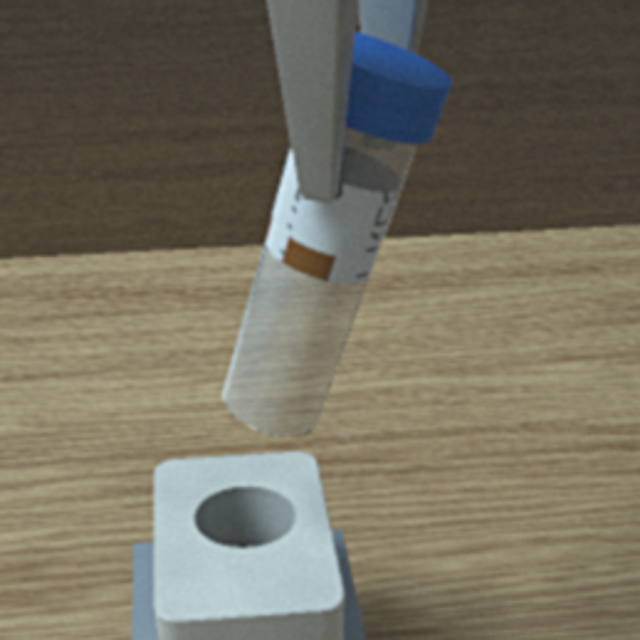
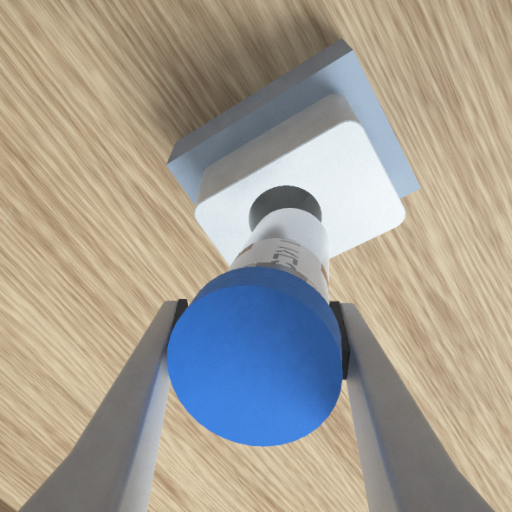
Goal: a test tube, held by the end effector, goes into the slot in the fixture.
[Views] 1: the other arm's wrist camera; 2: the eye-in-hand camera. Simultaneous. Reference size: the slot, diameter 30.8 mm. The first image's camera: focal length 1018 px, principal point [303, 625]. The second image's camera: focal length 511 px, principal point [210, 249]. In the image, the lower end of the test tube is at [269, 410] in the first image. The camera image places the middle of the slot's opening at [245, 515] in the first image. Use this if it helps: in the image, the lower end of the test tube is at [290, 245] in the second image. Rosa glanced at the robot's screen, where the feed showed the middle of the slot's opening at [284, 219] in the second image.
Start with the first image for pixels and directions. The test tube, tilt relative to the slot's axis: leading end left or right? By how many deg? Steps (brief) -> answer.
Leading end at [269, 410]
50 mm back along its center line: [325, 235]
If it were straight, that would be at [264, 227]
The difference has a component of 60.8 px right
At about 4.16 px/mm, that's 60.8 / 4.16 = 14.6 mm
Its rear end leans asin(14.6 / 50) = 17° that way, so its leading end points left
=> Left, 17°
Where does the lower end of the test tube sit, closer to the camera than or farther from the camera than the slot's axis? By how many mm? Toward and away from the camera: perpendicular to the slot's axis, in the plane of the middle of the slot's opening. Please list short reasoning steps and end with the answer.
The first image: leading end at [269, 410], slot at [245, 515]
The second image: leading end at [290, 245], slot at [284, 219]
Let g be the gap along the axis, d the offset away from the first image's camera, and s the offset to the right in the first image
s ≈ 8.2 mm
In the first image it looks 28.2 mm out along the axis: 0.8 g + 0.6 d - 0.01 s = 28.2
In the second image it looks 0.9 mm across the axis (right is positive): -0.93 d - 0.36 s = 0.9
Solving: g = 38.5 mm, d = -4.1 mm
=> Closer, 4.1 mm
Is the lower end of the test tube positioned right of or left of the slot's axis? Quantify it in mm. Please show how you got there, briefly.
Leading end at [269, 410], slot at [245, 515]
Gap along the axis ≈ 38.5 mm
Pushed straight in, it lands at [273, 523]
Its miss has a component of 27.5 px right
Scale that way ≈ 3.34 px/mm
Offset = 27.5 / 3.34 = 8.2 mm
=> Right, 8.2 mm
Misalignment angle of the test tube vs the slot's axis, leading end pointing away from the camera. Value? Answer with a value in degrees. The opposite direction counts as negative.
0
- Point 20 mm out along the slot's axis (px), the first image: [242, 460]
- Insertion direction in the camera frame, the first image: [0.00, 0.73, 0.68]
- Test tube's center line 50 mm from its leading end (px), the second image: [274, 294]
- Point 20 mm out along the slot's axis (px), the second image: [287, 242]
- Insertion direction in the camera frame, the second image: [0.08, -0.50, 0.86]
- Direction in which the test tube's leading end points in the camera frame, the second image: [0.22, -0.26, 0.94]
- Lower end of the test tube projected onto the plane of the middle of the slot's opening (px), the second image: [285, 199]
